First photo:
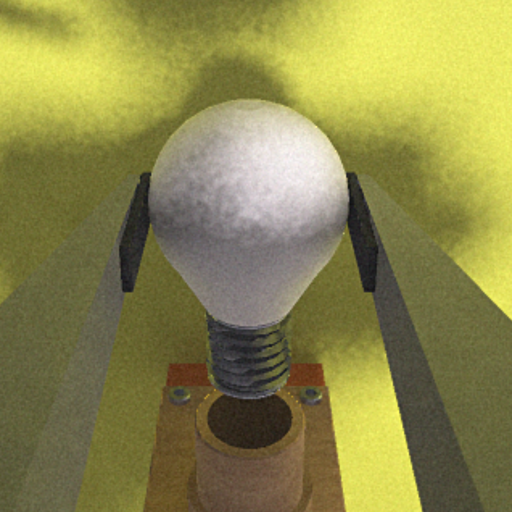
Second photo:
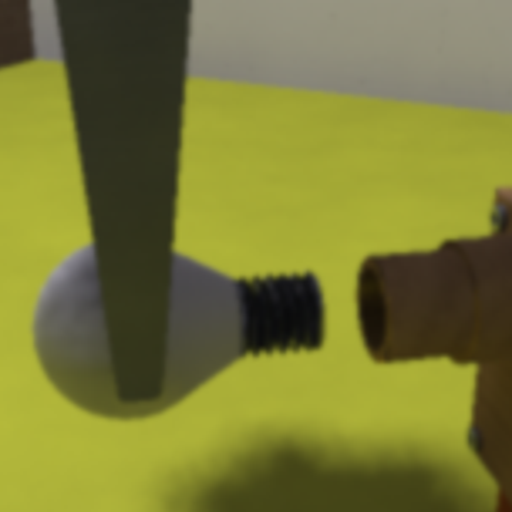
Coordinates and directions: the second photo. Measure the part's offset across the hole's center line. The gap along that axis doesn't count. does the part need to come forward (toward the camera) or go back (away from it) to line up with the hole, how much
back, 1 mm
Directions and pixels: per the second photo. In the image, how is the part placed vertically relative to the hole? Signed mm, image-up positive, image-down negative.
+1 mm
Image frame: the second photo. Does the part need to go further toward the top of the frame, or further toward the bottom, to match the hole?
Further toward the bottom
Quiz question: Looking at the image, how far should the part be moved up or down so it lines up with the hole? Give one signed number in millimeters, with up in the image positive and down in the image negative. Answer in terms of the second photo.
-1 mm
